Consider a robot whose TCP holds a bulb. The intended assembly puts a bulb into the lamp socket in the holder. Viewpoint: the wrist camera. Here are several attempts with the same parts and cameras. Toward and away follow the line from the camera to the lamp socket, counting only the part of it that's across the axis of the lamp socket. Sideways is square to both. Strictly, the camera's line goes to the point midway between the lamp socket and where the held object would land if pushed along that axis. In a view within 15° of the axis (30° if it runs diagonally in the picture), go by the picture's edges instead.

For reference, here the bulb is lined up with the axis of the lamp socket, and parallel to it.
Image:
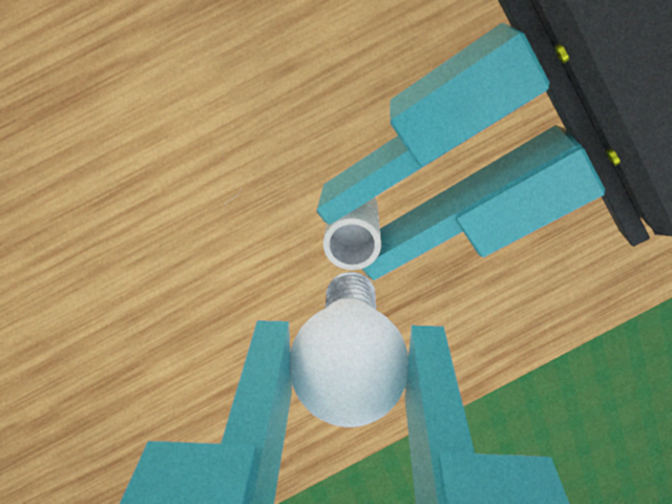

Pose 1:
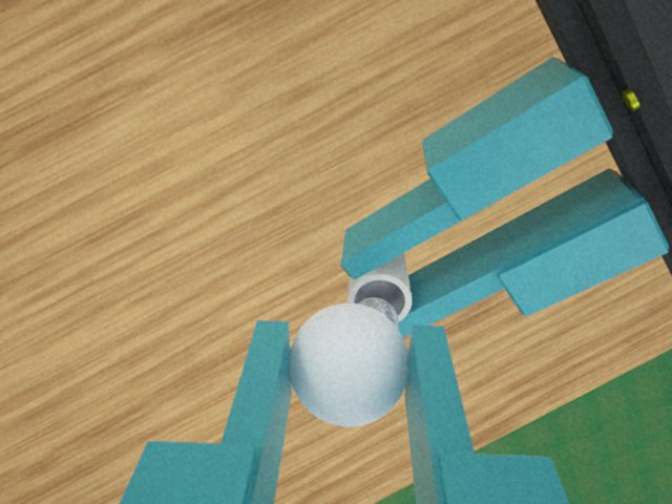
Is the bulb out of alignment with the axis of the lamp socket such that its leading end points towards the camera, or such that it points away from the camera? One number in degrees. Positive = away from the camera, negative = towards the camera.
18

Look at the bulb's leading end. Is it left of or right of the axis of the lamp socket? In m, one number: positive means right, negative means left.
-0.0016

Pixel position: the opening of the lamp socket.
(379, 301)

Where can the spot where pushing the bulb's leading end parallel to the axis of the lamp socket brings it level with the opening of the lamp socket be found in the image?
(374, 304)

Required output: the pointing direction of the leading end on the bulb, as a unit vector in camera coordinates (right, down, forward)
[0.27, -0.20, 0.94]

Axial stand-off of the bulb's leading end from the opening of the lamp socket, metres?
0.0078 m

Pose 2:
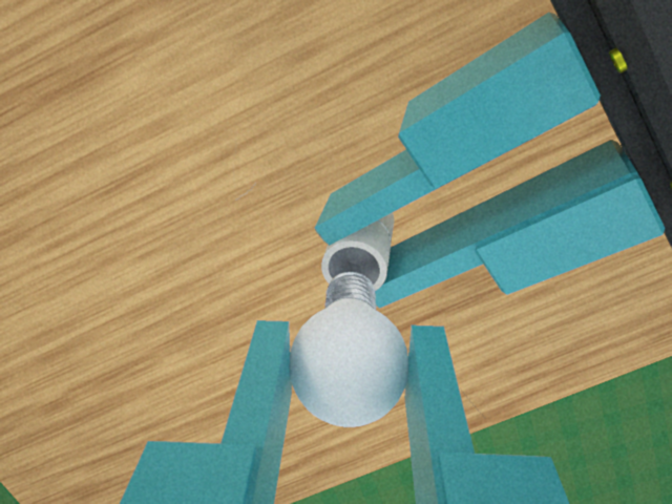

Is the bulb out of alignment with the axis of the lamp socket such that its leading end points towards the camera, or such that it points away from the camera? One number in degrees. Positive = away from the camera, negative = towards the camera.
5

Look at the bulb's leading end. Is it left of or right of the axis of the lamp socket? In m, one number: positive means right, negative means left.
0.0006

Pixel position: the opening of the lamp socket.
(353, 269)

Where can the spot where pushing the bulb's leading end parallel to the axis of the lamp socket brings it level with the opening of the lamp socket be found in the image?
(353, 278)

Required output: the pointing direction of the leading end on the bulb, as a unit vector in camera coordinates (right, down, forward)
[0.04, -0.47, 0.88]

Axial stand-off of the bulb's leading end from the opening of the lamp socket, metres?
0.0067 m

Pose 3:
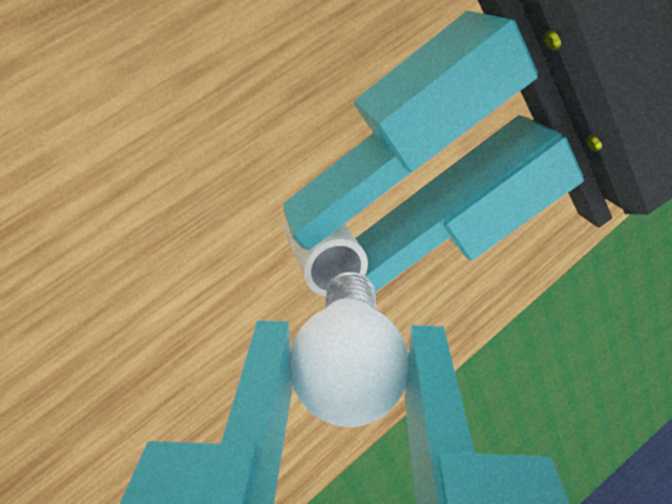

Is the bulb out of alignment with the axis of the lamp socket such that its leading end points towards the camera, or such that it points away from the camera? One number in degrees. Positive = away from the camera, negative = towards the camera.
8

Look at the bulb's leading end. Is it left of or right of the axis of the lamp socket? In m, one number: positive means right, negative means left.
0.0003

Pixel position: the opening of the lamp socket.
(336, 269)

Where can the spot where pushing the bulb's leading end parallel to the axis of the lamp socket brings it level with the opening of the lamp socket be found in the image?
(343, 279)

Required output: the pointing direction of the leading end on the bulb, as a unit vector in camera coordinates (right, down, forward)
[0.04, -0.47, 0.88]

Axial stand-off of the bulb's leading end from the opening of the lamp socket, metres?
0.0072 m

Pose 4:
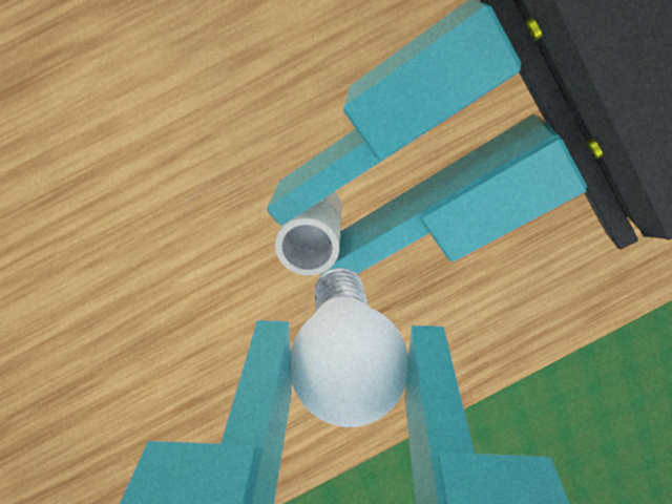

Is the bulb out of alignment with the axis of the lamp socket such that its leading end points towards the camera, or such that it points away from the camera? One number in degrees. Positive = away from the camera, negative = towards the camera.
-2

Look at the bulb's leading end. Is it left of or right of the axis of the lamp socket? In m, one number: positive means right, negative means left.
0.0104

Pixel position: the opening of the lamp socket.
(307, 247)

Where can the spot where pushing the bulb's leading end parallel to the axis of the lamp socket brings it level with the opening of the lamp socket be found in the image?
(340, 265)

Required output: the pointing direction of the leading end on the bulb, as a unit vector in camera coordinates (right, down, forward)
[-0.07, -0.52, 0.85]

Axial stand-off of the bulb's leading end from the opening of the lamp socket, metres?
0.0126 m

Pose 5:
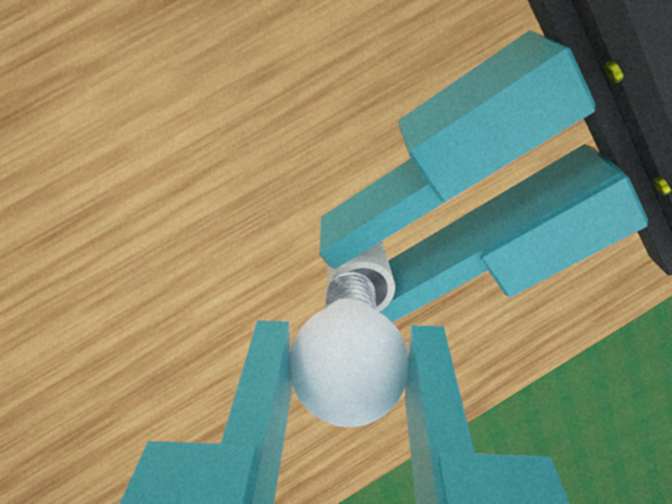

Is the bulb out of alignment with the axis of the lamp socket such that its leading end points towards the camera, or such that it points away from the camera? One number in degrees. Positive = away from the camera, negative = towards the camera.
3

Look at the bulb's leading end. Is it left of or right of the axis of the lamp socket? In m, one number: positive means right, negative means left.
-0.0031

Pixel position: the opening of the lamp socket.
(361, 290)

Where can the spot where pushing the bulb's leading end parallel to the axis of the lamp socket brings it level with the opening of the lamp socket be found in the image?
(350, 288)

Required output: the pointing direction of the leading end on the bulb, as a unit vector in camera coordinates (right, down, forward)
[0.04, -0.47, 0.88]

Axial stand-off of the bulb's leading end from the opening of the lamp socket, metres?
0.0017 m
